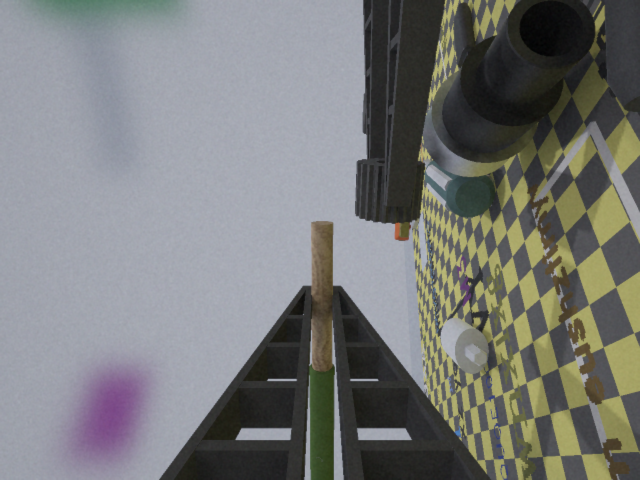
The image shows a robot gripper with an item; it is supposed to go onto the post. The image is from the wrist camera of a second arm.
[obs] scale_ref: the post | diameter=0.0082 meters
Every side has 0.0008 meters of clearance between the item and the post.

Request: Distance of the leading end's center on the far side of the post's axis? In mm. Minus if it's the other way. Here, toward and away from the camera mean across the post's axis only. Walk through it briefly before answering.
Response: Leading end at (386, 214), post at (322, 222)
Gap along the axis ≈ 2.6 mm
Pushed straight on, it lands at (386, 221)
Its miss has a component of 2.1 px to the far side
Scale that way ≈ 0.47 px/mm
Offset = 2.1 / 0.47 = 4.5 mm
Answer: 4.5
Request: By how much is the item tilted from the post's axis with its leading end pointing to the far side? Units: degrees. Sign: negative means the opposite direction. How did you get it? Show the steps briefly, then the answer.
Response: If it were straight, the item would be seen about 81° from end-on
It's seen about 75° from end-on
Its tail end leans 81 - 75 = 6° to the near side, so its leading end points to the far side
Answer: 6
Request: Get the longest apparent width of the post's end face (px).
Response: 22 px
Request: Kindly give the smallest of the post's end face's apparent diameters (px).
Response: 4 px
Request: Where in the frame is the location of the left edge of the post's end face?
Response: (311, 222)
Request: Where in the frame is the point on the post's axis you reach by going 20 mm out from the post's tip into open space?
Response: (322, 167)
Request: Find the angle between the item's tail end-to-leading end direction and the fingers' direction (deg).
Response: 7°
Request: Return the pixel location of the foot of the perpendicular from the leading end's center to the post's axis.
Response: (322, 215)
